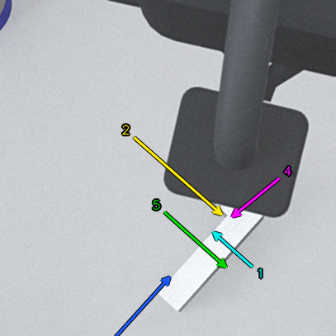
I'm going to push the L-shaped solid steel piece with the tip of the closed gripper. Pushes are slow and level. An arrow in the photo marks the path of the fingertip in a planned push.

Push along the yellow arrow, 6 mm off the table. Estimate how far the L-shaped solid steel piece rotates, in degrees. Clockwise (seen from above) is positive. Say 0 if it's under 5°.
17
